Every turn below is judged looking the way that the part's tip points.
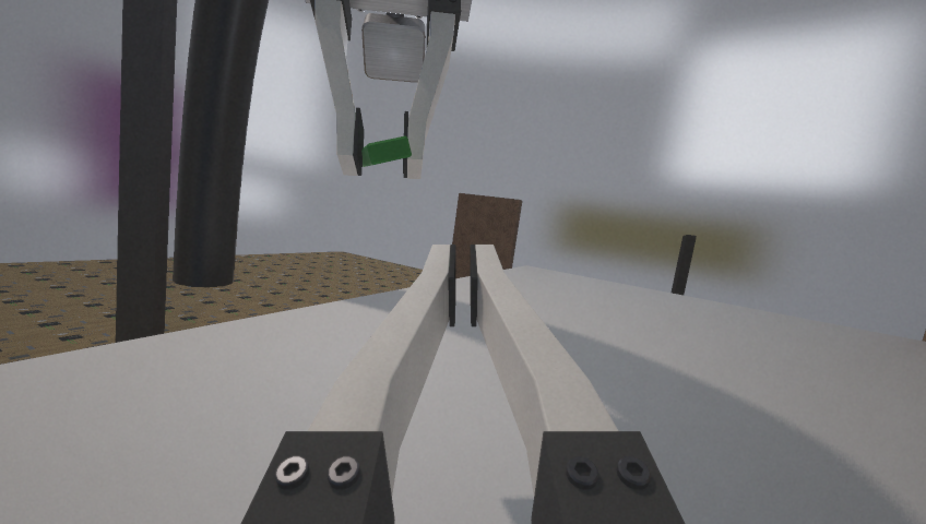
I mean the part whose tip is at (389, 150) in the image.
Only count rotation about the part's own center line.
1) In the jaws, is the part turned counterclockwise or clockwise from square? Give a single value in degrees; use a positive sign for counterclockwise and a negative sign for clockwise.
-15.7

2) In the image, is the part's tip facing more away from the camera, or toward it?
Toward
